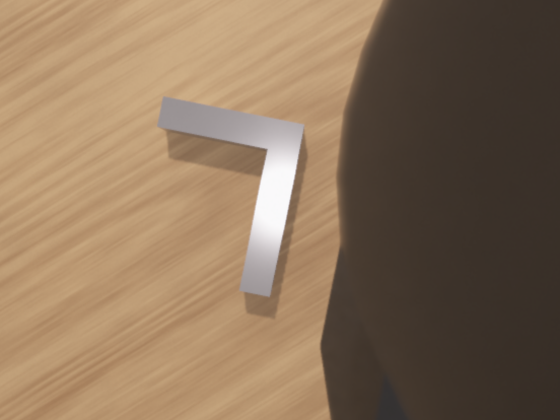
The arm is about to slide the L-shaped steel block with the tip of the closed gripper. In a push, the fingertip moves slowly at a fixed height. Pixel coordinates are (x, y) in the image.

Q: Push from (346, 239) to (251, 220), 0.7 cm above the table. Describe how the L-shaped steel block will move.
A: It slides, and turns clockwise by about 15° (seen from above).
